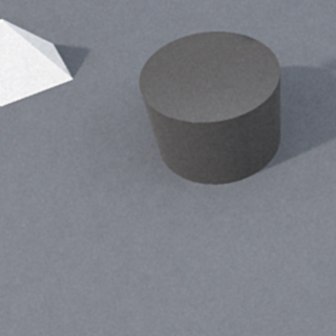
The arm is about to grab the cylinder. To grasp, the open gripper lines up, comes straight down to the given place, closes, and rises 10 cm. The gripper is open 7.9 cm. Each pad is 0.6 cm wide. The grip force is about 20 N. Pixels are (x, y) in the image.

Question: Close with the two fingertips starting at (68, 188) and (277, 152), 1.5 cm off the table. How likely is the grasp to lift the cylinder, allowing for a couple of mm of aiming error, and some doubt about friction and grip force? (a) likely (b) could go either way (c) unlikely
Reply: c
